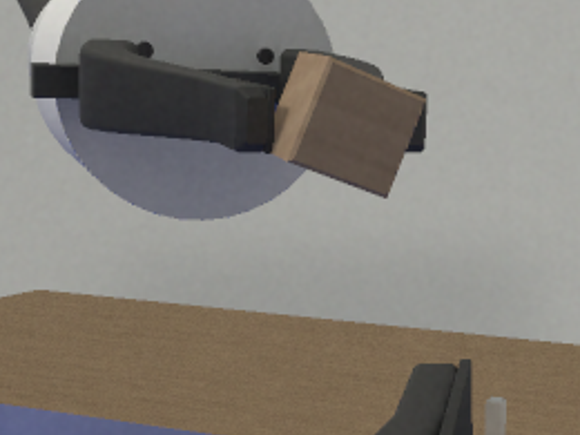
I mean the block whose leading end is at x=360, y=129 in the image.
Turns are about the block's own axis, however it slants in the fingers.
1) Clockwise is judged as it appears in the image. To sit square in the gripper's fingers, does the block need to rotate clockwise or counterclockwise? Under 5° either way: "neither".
Counterclockwise

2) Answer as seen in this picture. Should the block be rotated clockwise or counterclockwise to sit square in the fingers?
Counterclockwise

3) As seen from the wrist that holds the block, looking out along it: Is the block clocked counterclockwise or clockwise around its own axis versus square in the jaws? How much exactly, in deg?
21° counterclockwise

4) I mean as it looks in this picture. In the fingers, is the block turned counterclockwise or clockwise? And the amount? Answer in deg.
21° clockwise
